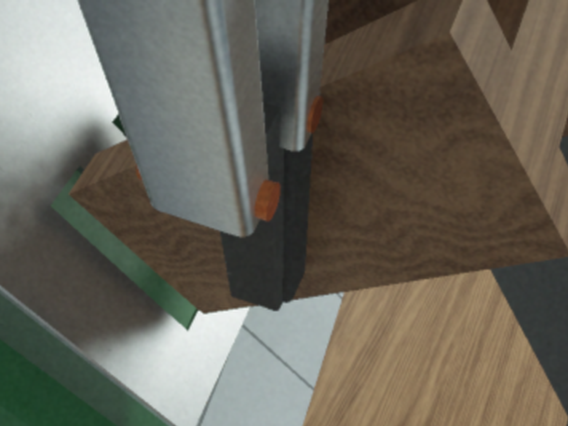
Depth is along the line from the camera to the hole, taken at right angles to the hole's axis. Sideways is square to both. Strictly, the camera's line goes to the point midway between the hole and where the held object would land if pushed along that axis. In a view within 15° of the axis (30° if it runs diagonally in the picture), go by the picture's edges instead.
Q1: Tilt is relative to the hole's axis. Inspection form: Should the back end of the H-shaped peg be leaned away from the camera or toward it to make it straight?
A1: The back end should be leaned 5° away from the camera.
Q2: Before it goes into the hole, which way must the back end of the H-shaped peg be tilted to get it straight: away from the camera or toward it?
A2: The back end must be tilted 5° away from the camera.
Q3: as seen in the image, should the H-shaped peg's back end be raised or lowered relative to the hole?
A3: it should be raised.
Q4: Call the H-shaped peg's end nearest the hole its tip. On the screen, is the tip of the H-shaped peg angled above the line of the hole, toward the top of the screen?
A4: Yes
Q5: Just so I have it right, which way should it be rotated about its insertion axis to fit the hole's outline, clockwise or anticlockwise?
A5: Clockwise
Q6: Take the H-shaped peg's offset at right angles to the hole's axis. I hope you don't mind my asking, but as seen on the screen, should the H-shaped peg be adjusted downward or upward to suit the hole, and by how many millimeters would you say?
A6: Downward, 1.9 mm
